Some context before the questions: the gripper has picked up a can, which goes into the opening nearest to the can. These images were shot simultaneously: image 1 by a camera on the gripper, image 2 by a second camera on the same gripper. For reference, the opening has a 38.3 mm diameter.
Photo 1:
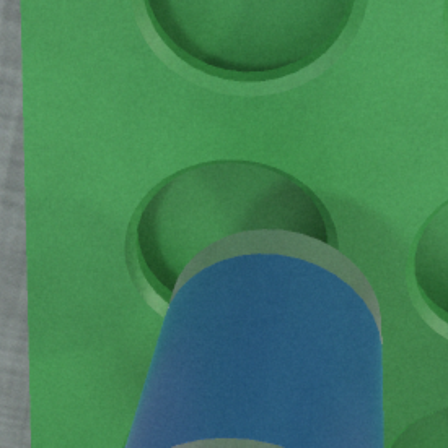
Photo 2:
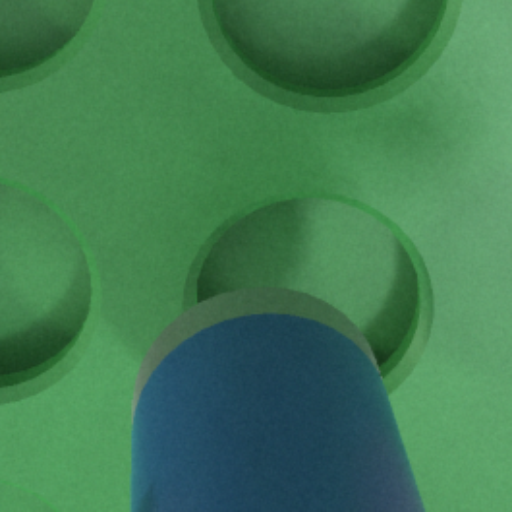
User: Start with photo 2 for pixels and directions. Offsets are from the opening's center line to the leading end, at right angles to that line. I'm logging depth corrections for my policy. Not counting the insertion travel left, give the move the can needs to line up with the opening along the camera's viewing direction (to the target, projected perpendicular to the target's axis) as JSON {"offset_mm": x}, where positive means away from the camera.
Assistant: {"offset_mm": -2}

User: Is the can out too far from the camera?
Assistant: Yes

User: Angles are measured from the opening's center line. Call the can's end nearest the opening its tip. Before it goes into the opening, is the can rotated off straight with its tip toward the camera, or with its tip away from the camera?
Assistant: It's rotated with its tip toward the camera.

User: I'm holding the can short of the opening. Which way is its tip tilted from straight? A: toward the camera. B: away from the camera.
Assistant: A

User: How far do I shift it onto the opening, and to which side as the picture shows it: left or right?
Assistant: 8 mm to the right

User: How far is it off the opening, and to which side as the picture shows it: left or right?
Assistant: 8 mm to the left

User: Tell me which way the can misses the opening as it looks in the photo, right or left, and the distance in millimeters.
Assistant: Left, 8 millimeters

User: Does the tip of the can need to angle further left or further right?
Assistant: Further right

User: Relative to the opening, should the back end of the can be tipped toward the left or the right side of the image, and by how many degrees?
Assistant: Toward the left side, 6.3 degrees
